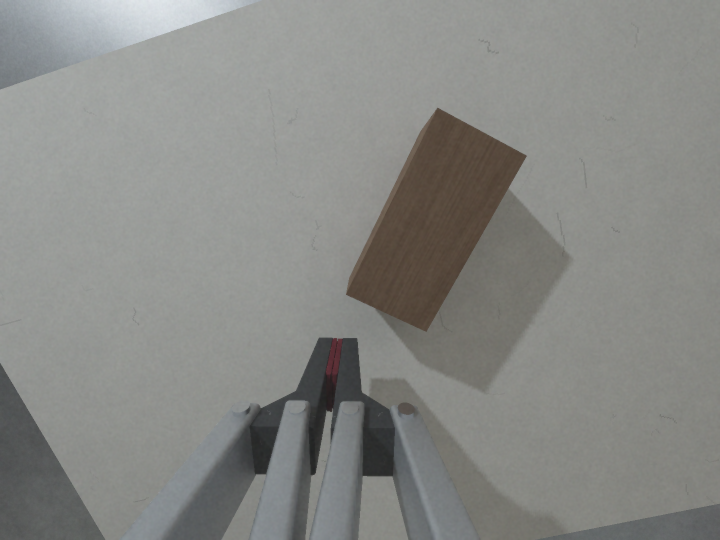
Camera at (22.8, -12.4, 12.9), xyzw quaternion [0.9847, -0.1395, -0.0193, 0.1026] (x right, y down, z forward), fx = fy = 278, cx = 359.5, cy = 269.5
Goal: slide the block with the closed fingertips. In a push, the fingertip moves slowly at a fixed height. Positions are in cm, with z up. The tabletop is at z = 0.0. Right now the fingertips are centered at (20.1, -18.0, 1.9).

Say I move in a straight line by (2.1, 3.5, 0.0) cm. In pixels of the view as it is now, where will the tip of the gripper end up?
(363, 264)

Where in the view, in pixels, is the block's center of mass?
(423, 226)

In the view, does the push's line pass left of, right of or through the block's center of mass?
Left of it

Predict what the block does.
It slides, and turns clockwise by about 15° (seen from above).
